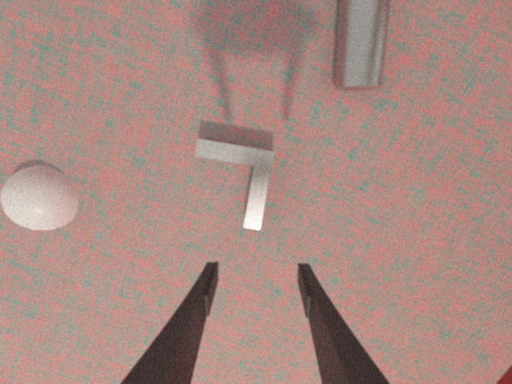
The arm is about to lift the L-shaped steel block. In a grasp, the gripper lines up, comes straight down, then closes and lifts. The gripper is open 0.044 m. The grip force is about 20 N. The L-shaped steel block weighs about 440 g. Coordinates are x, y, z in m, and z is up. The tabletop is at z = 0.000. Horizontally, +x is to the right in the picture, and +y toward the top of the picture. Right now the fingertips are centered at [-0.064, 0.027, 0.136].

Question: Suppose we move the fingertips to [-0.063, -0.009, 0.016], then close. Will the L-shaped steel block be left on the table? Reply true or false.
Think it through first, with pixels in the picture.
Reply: Open fingertips: [239, 238] and [281, 239]
Their height above the table: 0.016 m
Way in: clear.
Between the pads: nothing. They close 0.009 m to the side of it.
Answer: true

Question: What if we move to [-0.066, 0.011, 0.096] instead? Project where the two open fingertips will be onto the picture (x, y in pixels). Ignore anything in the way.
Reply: [225, 261] and [286, 262]
